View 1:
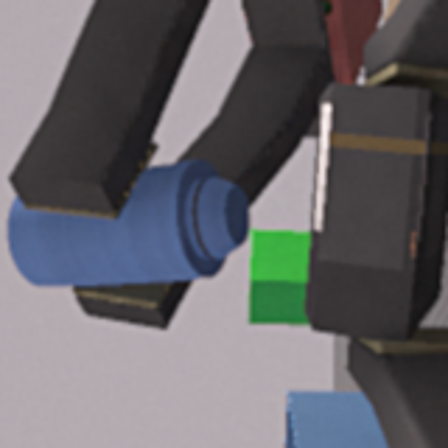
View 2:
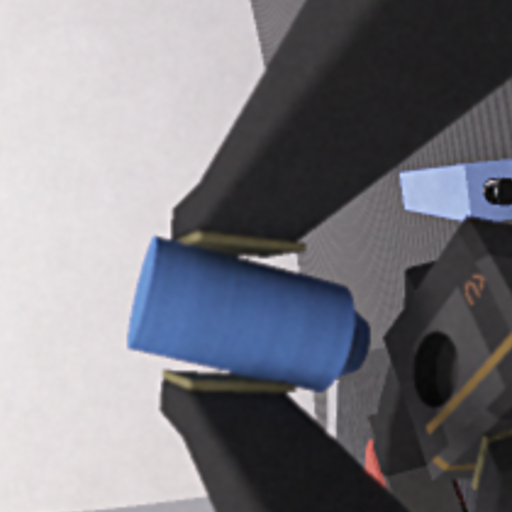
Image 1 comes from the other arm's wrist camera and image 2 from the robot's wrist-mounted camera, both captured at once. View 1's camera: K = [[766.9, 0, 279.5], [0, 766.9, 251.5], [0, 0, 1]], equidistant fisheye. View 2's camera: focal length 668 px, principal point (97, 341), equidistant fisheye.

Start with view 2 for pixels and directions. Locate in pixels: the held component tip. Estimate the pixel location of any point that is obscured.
(357, 345)
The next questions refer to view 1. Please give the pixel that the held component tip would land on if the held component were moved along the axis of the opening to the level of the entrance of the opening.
(330, 226)
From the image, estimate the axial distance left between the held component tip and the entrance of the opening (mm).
15.8
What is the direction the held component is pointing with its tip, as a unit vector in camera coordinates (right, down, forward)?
[0.93, -0.06, -0.37]
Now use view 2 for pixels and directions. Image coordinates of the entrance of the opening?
(435, 369)
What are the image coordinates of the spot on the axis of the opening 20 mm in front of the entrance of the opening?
(348, 365)
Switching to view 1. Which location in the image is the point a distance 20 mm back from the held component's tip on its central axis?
(135, 225)
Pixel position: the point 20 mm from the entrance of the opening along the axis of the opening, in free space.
(218, 182)
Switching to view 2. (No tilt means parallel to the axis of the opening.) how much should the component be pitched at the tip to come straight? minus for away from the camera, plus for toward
-6°
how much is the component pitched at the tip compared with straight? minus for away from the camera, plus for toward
+6°
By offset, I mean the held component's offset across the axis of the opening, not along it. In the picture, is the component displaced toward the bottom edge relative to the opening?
No
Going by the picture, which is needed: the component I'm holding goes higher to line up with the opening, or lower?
lower
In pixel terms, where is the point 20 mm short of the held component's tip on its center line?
(259, 320)
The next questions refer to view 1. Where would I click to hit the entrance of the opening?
(334, 193)
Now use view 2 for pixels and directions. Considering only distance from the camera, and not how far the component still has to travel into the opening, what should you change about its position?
Move it closer to the camera
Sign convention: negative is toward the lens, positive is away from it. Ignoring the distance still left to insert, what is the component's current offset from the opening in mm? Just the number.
3.8
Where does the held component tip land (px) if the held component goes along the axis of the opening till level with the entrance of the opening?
(424, 350)
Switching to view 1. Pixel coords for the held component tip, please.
(238, 215)
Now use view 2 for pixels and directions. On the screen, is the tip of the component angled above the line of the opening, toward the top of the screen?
No
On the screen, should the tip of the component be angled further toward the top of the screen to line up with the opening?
Yes
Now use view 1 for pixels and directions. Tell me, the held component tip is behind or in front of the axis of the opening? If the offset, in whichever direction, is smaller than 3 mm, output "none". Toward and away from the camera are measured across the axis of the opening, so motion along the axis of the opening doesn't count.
none
